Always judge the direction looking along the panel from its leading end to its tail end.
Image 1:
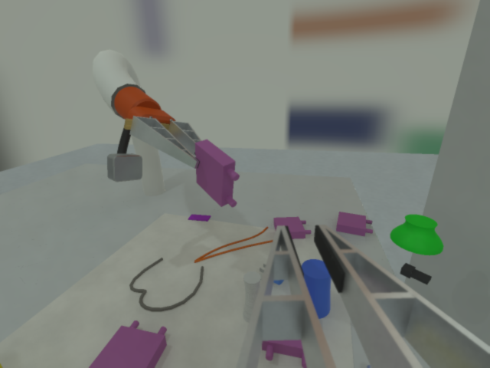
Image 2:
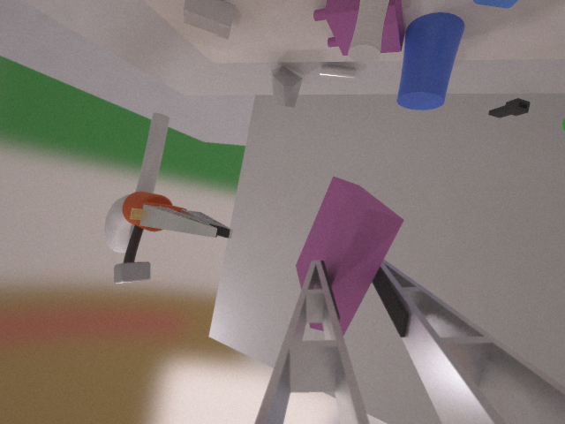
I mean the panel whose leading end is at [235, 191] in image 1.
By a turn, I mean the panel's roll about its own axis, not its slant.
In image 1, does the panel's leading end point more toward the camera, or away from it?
toward
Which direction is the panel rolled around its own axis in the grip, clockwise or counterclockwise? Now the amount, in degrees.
counterclockwise, 21.1 degrees
